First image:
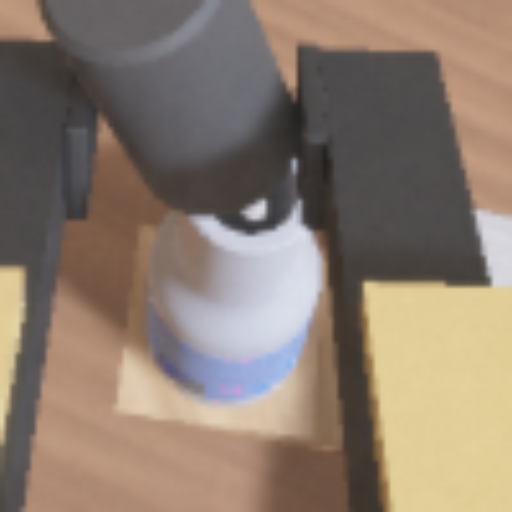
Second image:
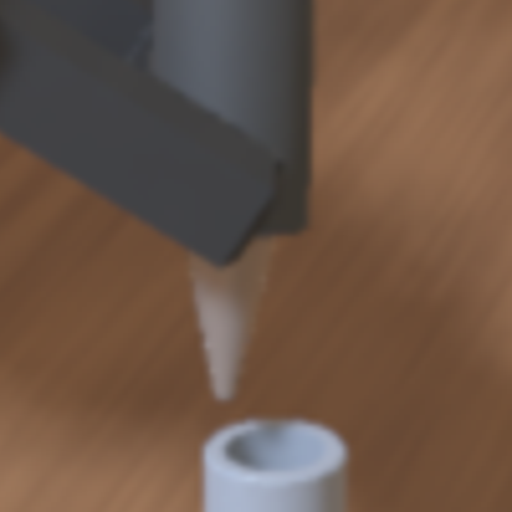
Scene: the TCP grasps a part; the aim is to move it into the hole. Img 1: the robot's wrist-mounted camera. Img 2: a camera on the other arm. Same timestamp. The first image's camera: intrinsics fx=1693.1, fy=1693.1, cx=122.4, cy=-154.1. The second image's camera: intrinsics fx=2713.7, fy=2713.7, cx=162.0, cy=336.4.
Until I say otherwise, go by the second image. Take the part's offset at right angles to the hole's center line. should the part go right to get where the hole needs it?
yes
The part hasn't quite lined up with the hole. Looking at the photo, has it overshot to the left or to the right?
It has overshot to the left.
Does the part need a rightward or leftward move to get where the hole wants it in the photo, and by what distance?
Rightward, 5.8 mm
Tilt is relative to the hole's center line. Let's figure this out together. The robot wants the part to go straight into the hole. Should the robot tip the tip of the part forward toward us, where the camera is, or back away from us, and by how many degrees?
Back away from us, 16.3 degrees.
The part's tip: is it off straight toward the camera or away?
Toward, by 16.3°.
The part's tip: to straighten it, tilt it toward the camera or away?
Away, by 16.3°.
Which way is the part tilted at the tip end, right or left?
Left
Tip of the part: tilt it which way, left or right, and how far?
1.8° to the right
